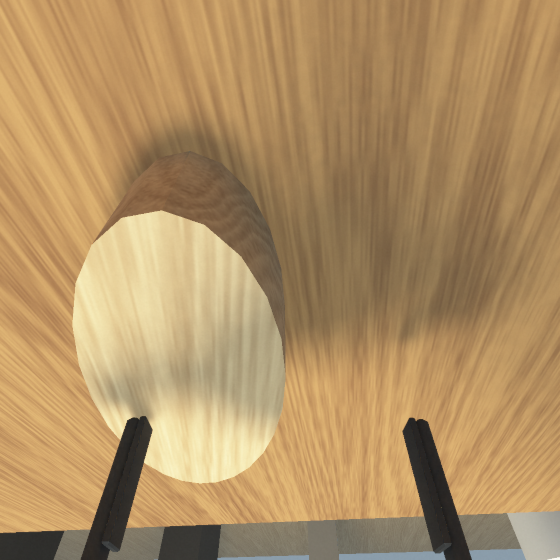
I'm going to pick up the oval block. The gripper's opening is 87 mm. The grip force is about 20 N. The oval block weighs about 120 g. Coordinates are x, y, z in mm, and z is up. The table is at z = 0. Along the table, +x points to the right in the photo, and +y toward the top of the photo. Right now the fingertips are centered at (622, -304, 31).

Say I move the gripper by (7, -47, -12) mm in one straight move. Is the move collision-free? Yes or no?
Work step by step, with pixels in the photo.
Path of the gripper's tip: (277, 423) to (294, 445)
Height above the table: 31 mm to 19 mm
After 10 mm, a finger hits the oval block at (155, 422).
Answer: No
